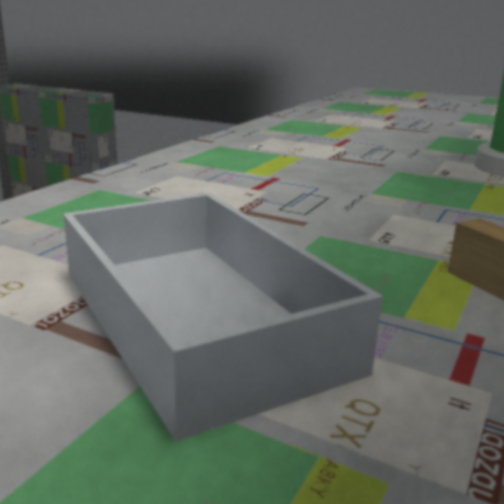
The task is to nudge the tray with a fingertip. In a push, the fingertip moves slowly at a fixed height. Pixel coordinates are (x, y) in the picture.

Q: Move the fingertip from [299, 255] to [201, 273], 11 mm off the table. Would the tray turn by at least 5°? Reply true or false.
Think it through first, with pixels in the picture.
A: In the picture, it goes mostly left.
The center of mass is at [197, 294].
The push's line passes above the center of mass.
Pushing left, above the center of mass, turns it counterclockwise.
Answer: true
